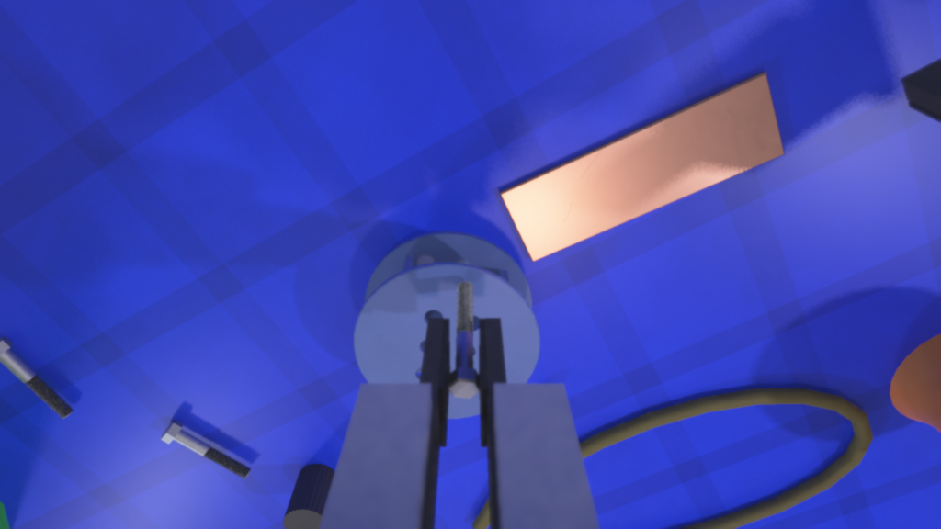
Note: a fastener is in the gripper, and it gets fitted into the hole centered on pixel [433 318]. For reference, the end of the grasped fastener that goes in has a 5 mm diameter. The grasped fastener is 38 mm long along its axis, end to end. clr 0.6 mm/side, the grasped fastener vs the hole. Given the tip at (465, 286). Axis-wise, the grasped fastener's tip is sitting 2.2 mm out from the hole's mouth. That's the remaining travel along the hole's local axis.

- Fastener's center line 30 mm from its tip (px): (464, 365)
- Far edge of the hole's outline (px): (433, 326)
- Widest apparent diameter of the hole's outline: 19 px
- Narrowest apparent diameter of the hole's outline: 16 px
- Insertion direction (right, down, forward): [-0.01, -0.45, 0.89]
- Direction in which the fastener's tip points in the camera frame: [0.00, -0.67, 0.74]
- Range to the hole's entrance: 17.9 cm
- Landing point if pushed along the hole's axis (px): (465, 283)
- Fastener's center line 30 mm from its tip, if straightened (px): (465, 342)

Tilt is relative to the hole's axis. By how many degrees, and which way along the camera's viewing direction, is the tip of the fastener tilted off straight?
15° toward the camera

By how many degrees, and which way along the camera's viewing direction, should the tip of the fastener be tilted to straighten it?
15° away from the camera

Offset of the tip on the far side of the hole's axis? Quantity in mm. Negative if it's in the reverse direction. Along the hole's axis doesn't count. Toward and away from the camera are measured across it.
-13.2

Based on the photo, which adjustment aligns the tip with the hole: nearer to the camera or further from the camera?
Further
